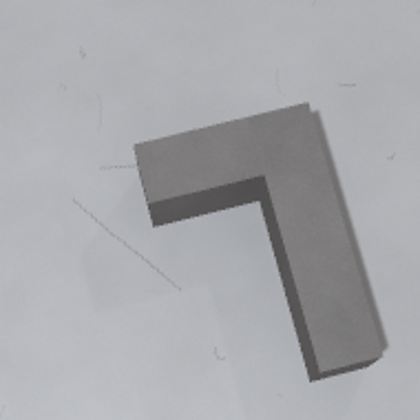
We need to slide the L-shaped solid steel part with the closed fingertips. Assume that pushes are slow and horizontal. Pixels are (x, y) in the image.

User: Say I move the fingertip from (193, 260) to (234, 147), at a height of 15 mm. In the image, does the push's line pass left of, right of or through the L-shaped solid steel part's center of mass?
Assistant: Left of it

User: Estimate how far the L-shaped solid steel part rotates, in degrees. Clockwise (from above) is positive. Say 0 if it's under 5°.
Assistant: 34
